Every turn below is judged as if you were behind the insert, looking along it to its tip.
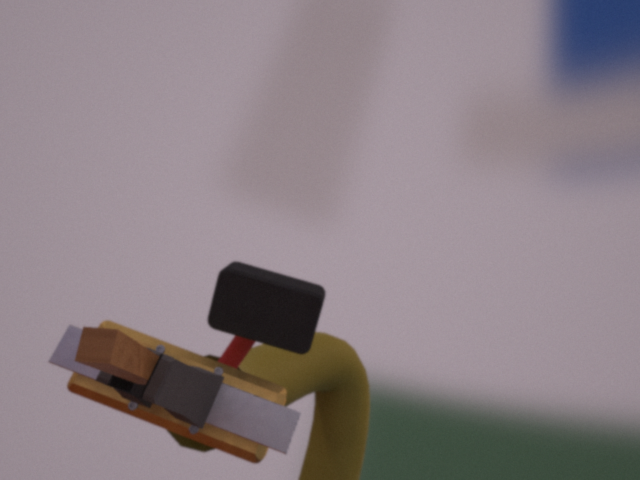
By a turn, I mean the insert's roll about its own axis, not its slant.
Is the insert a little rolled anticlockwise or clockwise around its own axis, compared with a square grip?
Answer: Clockwise
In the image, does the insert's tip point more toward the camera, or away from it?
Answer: Toward
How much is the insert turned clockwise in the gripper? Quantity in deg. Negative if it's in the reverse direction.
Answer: 16
